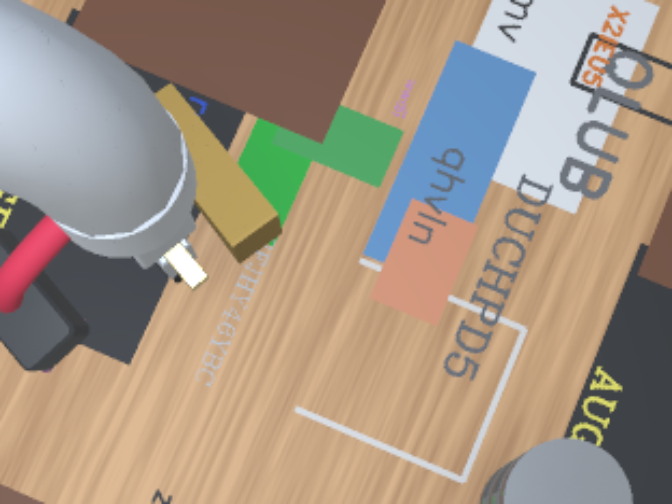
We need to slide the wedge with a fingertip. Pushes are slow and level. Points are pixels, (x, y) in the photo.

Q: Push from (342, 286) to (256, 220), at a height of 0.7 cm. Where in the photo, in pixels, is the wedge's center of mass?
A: (218, 188)

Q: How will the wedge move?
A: It slides along with almost no turn.
